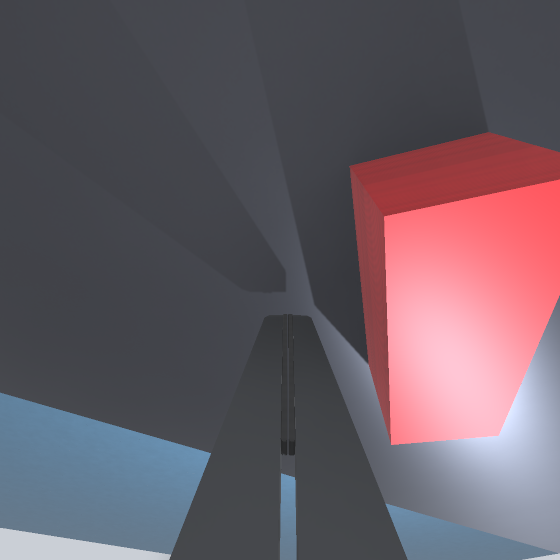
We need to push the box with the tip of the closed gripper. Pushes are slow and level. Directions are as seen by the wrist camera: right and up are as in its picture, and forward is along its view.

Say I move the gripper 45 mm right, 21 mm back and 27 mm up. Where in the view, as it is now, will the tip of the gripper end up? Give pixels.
(466, 229)

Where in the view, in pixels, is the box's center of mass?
(431, 314)

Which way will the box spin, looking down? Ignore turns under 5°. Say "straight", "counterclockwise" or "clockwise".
clockwise

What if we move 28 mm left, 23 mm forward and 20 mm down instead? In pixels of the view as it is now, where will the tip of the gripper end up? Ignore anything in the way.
(218, 363)
